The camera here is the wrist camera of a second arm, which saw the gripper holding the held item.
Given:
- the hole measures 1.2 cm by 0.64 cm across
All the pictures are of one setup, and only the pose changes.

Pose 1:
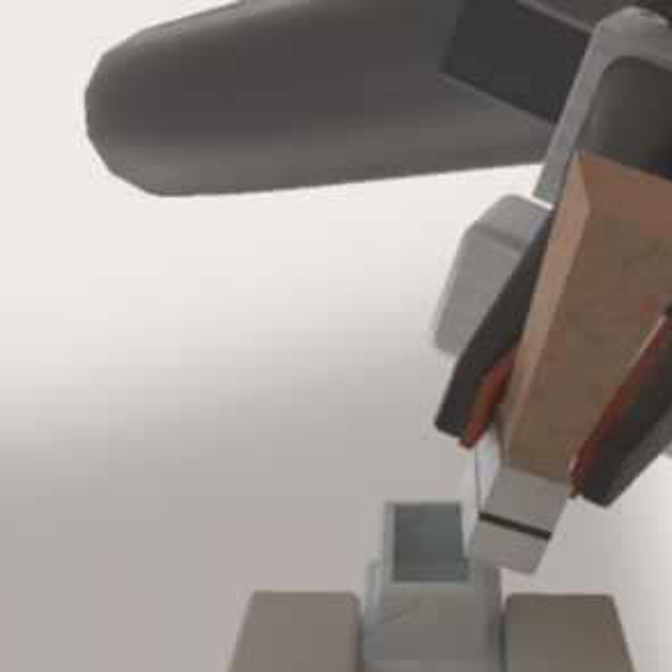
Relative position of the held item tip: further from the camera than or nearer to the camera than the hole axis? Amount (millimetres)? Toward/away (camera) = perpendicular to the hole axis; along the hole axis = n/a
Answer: 0.1 mm further
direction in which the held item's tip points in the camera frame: [-0.33, 0.78, 0.52]

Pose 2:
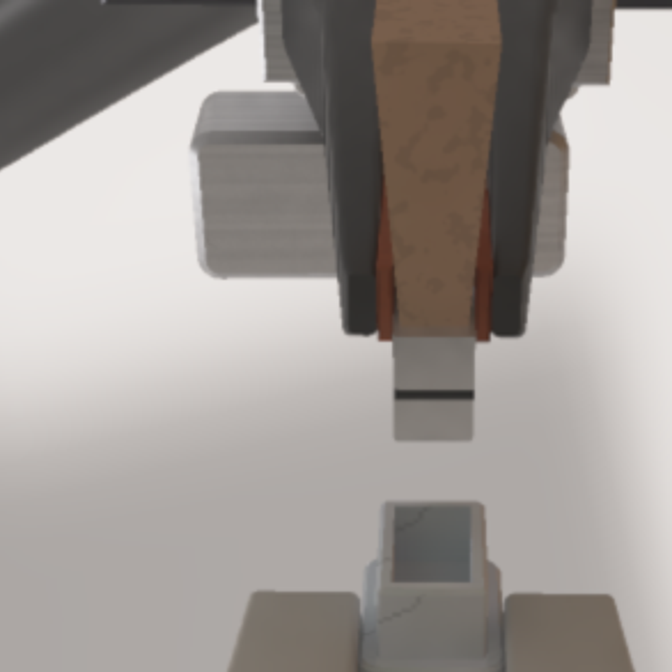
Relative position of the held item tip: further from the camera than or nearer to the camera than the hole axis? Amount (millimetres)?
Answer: 0.0 mm
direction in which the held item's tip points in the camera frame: [-0.01, 0.82, 0.57]

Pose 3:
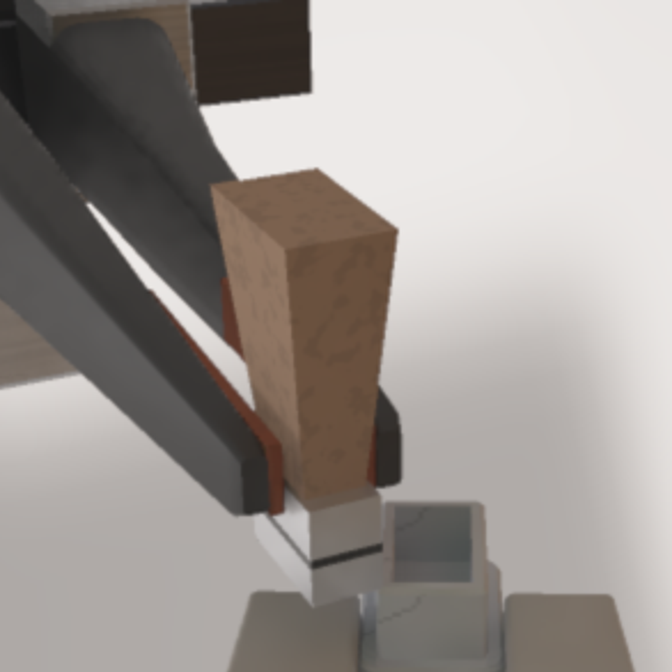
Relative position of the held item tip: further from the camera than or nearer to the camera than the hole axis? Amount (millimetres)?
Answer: 3.5 mm nearer
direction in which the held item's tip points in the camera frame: [-0.01, 0.82, 0.58]

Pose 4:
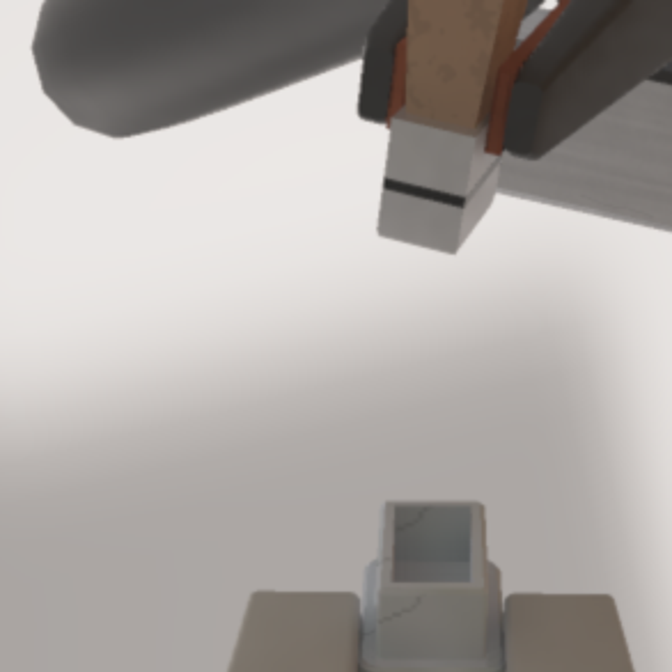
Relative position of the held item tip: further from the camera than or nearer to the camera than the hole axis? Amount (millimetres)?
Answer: 1.5 mm further
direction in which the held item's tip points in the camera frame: [-0.15, 0.81, 0.57]
